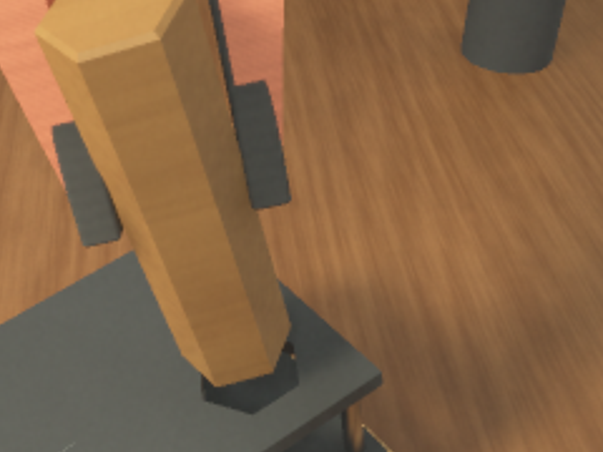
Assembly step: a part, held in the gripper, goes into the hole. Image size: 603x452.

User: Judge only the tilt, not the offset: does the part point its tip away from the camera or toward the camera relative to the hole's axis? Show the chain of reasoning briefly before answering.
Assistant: If it were straight, the part would be seen about 42° from end-on
It's seen about 38° from end-on
Its back end leans 42 - 38 = 4° toward the camera, so its tip points away from the camera
So: away
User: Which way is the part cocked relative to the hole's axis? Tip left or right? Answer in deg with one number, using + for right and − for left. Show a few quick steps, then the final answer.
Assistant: Tip at [237, 343]
50 mm back along its center line: [176, 180]
If it were straight, that would be at [194, 162]
The difference has a component of 21.9 px left
At about 5.59 px/mm, that's 21.9 / 5.59 = 3.9 mm
Its back end leans asin(3.9 / 50) = 4° that way, so its tip points right
So: 4
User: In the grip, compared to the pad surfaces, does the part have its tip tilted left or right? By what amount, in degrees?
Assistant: right, 4°
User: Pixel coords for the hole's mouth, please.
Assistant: [248, 371]
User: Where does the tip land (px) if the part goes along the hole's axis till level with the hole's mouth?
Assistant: [242, 365]
